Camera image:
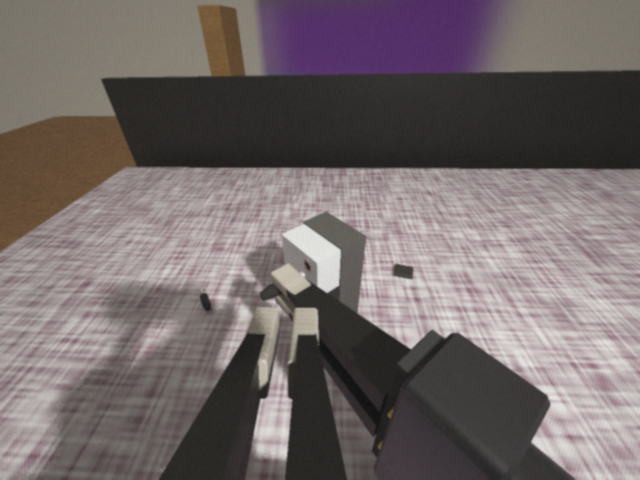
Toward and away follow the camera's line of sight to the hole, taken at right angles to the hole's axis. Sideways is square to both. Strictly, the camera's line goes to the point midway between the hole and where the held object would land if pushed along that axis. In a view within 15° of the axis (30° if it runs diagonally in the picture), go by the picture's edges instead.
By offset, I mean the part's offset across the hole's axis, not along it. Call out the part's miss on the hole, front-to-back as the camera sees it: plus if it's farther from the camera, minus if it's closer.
+4 mm
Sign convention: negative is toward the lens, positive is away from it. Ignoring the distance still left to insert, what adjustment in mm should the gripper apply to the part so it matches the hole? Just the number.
-4
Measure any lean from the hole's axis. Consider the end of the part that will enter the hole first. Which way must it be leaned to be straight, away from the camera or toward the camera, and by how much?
Away from the camera, 5.4°
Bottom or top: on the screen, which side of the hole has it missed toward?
bottom
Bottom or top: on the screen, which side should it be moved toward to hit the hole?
top
